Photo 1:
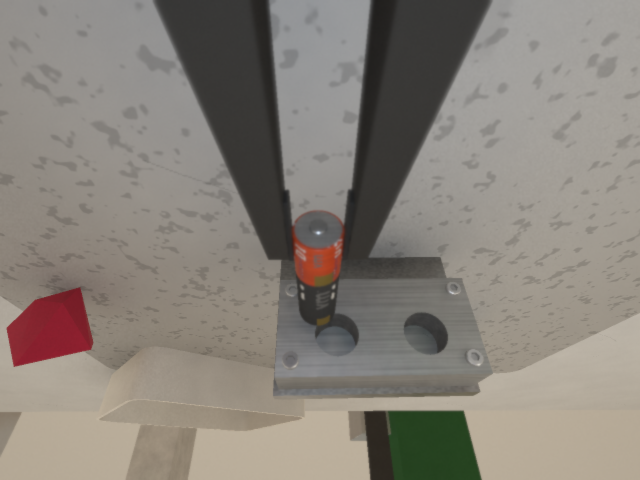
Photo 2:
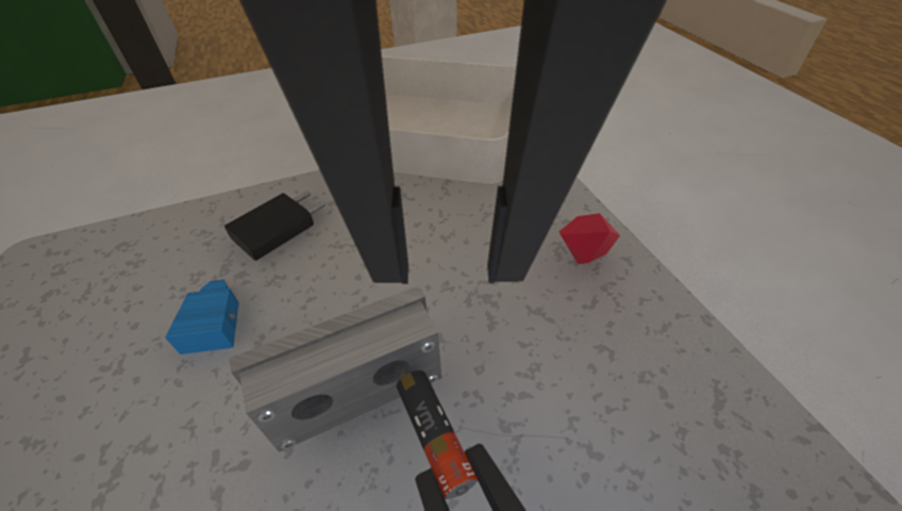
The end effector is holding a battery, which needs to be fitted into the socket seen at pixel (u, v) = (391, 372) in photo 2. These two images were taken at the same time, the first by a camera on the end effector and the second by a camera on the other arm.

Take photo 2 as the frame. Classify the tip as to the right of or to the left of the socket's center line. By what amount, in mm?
right, 6.4 mm

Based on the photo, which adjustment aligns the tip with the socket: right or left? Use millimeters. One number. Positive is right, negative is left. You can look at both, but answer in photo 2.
-6.4

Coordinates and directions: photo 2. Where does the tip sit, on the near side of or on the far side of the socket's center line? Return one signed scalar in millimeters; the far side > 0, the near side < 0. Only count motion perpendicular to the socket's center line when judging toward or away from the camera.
+10.4

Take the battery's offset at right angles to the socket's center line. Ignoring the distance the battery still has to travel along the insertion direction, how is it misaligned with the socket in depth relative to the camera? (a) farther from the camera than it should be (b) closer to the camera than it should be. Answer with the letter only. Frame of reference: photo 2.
a

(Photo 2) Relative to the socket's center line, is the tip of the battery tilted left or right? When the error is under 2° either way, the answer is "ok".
ok
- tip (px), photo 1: x=317, y=308
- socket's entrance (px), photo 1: x=336, y=333
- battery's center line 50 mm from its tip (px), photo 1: x=318, y=228
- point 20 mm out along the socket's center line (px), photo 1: x=340, y=311
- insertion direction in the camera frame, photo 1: [-0.01, 0.60, 0.80]
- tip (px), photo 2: x=410, y=379
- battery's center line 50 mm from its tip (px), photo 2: x=461, y=489
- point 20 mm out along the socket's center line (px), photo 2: x=409, y=413
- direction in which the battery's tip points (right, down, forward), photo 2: [-0.44, -0.64, 0.63]
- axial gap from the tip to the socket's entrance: 1.6 mm
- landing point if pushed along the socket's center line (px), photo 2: x=409, y=376
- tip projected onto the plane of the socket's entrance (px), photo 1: x=317, y=310
